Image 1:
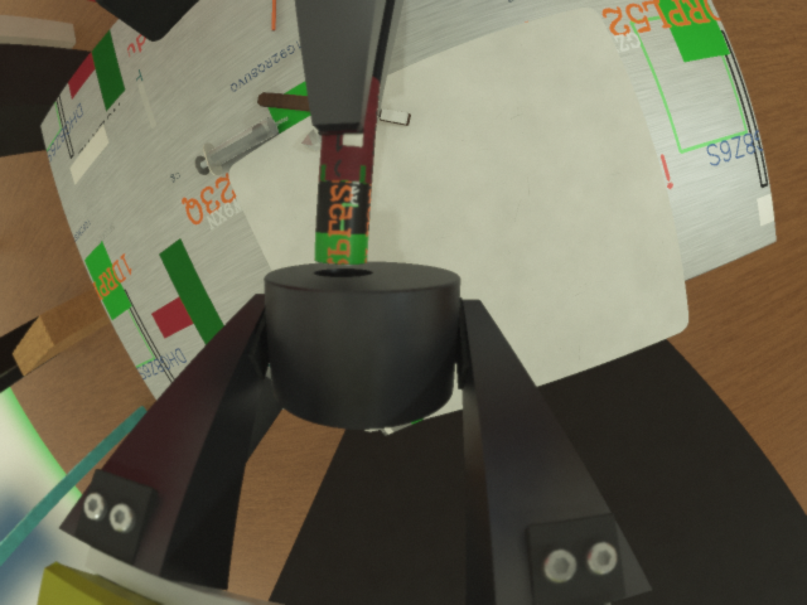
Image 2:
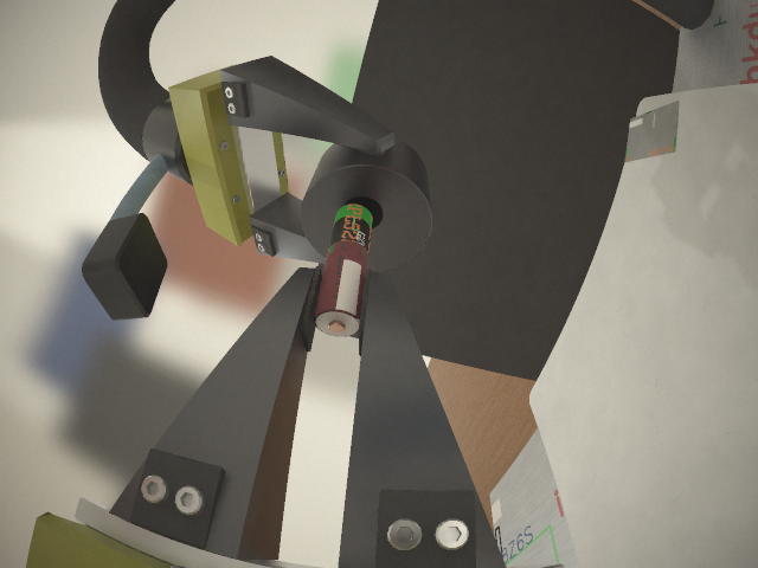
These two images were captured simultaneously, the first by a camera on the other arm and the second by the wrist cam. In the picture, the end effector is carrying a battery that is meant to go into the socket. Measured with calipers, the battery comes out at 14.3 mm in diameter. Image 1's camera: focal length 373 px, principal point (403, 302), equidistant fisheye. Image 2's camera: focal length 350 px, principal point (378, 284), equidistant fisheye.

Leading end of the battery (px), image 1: (340, 262)
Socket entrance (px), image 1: (343, 272)
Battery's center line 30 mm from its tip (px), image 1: (347, 150)
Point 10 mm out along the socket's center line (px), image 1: (343, 236)
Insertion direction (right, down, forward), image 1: [-0.02, 0.97, 0.22]
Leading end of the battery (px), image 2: (354, 218)
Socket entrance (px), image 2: (362, 214)
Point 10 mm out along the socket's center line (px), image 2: (359, 229)
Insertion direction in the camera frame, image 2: [0.06, -0.72, 0.69]
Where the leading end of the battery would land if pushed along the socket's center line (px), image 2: (355, 213)
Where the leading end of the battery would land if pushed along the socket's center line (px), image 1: (340, 274)

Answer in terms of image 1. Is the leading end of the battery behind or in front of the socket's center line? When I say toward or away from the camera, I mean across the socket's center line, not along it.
In front

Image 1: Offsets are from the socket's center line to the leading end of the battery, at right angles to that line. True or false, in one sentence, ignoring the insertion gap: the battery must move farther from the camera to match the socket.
True, it must move farther from the camera.

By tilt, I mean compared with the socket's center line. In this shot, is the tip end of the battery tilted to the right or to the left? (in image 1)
It's tilted to the left.

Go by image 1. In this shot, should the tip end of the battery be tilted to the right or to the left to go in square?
It should be tilted to the right.
